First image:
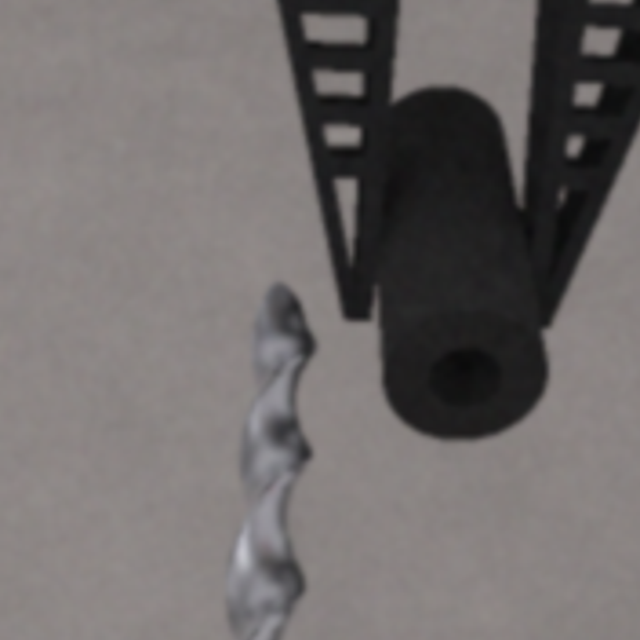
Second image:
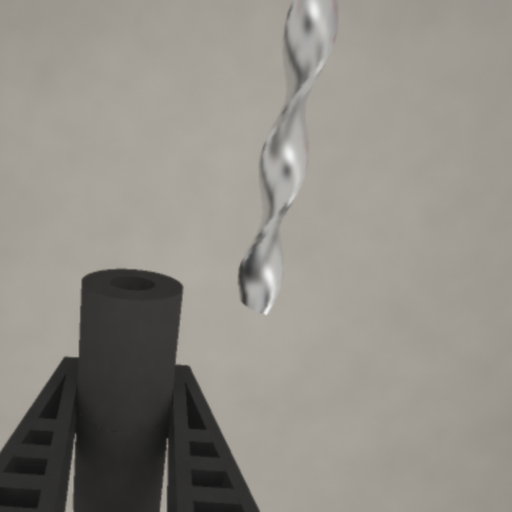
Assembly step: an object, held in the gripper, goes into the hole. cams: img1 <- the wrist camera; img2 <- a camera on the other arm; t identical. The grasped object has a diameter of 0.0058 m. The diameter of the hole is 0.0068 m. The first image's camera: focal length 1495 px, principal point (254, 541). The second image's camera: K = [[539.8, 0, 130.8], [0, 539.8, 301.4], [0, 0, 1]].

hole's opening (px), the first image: (465, 378)
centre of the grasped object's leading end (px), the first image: (287, 308)
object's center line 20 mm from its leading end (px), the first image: (276, 452)
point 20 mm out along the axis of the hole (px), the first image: (484, 533)
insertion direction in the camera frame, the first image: [0.02, -0.70, 0.71]
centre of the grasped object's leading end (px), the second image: (253, 305)
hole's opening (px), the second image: (132, 283)
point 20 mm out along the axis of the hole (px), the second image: (142, 141)
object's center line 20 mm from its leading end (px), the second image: (285, 153)
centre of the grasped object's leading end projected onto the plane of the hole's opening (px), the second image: (253, 307)
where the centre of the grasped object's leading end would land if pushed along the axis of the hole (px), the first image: (287, 307)
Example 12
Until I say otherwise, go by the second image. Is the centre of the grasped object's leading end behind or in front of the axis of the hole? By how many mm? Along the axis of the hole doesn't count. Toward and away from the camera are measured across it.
5 mm in front
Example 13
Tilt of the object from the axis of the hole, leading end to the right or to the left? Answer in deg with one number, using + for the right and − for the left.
-2
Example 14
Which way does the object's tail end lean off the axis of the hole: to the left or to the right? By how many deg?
2° right
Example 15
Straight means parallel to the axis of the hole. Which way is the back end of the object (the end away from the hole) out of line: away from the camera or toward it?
Toward it
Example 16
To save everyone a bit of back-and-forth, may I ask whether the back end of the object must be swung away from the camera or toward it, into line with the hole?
Away
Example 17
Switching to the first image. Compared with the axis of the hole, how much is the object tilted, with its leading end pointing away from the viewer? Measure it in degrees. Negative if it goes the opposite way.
3
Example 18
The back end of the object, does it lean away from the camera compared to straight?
No
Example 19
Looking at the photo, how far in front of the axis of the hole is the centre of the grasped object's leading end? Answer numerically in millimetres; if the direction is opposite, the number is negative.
9
